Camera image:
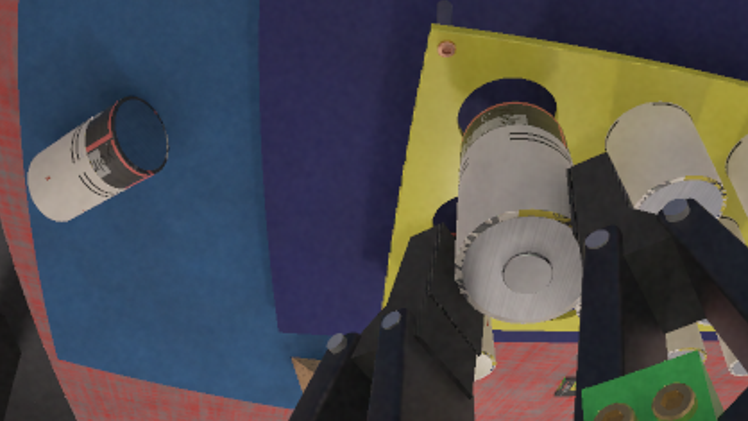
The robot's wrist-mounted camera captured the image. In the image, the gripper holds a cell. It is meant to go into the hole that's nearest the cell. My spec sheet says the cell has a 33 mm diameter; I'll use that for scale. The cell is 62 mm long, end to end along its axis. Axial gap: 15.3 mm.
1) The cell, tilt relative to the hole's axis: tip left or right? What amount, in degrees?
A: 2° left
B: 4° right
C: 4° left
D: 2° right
D
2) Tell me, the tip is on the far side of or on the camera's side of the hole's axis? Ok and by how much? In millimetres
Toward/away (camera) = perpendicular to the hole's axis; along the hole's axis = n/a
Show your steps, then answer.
Tip at (513, 150), hole at (508, 118)
Gap along the axis ≈ 15.3 mm
Pushed straight in, it lands at (508, 118)
Its miss has a component of 0.2 px towards the camera
Scale that way ≈ 2.31 px/mm
Offset = 0.2 / 2.31 = 0.1 mm
=> camera's side, 0.1 mm
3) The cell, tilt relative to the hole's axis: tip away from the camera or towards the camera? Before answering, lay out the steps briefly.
Tip at (513, 150)
50 mm back along its center line: (524, 243)
If it were straight, that would be at (537, 282)
The difference has a component of 33.5 px towards the camera
At about 2.34 px/mm, that's 33.5 / 2.34 = 14.3 mm
Its back end leans asin(14.3 / 50) = 17° that way, so its tip points away from the camera
=> away
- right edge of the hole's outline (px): (558, 110)
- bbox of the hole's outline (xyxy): [457, 77, 558, 155]
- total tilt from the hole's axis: 17°
